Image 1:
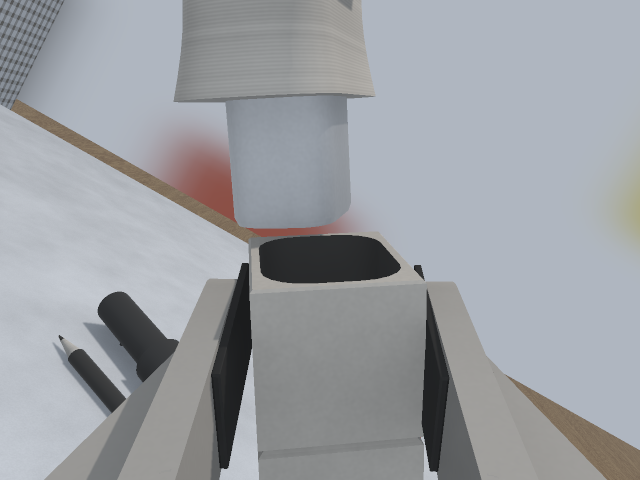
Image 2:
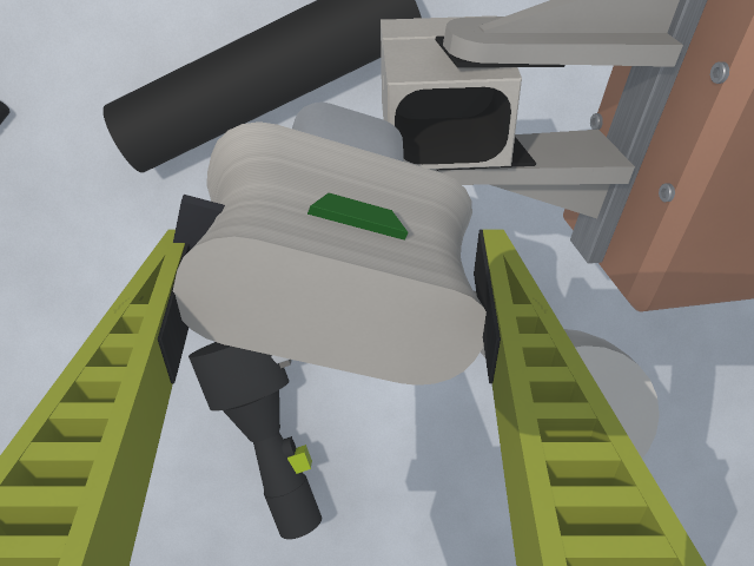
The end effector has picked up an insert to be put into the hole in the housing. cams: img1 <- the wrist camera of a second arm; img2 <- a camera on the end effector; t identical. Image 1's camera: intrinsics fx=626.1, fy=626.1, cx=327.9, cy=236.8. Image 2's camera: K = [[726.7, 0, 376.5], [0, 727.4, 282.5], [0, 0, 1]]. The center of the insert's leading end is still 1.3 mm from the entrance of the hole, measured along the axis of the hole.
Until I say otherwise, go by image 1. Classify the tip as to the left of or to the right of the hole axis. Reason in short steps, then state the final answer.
Tip at (296, 216), hole at (325, 255)
Gap along the axis ≈ 1.3 mm
Pushed straight in, it lands at (296, 222)
Its miss has a component of 27.6 px left
Scale that way ≈ 5.66 px/mm
Offset = 27.6 / 5.66 = 4.9 mm
Answer: Left
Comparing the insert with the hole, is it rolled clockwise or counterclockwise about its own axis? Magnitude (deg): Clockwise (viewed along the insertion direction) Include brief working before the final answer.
Across its tip, its midline runs from (252, 216) to (341, 215)
Matched to the hole, that would run from (249, 219) to (342, 213)
So it's rolled about 20° clockwise
Answer: Clockwise, 20°
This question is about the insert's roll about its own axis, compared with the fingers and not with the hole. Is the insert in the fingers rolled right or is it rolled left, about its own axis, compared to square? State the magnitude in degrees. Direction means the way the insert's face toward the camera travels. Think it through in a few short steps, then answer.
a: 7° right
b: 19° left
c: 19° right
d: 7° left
Across its tip, its midline runs from (252, 216) to (341, 215)
Square in the fingers, that would run from (249, 219) to (342, 213)
So it's rolled about 19° left
Answer: b
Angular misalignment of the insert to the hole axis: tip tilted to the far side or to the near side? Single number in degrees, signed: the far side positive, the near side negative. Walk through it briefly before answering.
If it were straight, the insert would be seen about 79° from end-on
It's seen about 81° from end-on
Its back end leans 81 - 79 = 2° to the far side, so its tip points to the near side
Answer: -2
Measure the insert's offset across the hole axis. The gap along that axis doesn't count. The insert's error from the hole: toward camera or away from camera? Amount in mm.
Away from camera, 25.6 mm.
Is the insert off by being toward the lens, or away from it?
Away from the lens, 25.6 mm.
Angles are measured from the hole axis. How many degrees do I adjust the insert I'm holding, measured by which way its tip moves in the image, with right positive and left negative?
-2°
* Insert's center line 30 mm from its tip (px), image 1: (286, 57)
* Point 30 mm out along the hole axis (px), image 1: (320, 57)
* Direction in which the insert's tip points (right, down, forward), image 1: [0.05, 0.98, 0.20]
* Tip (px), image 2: (345, 143)
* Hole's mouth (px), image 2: (452, 127)
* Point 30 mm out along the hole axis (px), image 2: (468, 200)
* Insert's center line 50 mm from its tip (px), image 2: (336, 287)
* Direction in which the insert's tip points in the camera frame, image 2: [0.00, -0.69, 0.72]
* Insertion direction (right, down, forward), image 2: [-0.04, -0.67, 0.74]
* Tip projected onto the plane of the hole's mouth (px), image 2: (345, 140)
